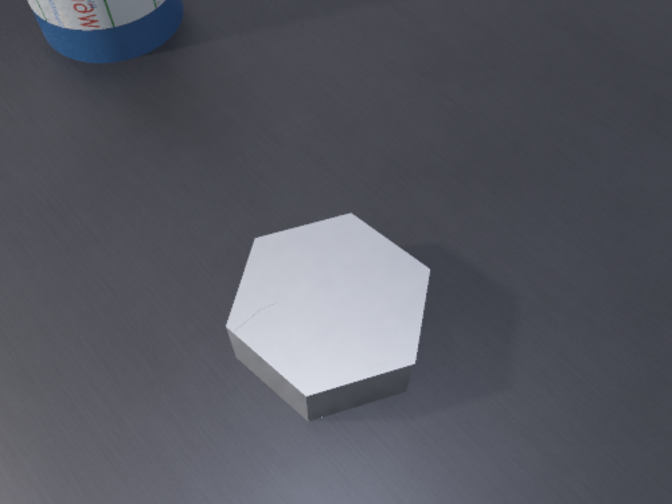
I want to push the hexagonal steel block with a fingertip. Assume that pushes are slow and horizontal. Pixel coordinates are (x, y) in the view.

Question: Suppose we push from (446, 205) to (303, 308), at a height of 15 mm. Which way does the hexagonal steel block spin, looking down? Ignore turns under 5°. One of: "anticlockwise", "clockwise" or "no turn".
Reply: anticlockwise

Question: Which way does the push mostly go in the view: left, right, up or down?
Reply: left
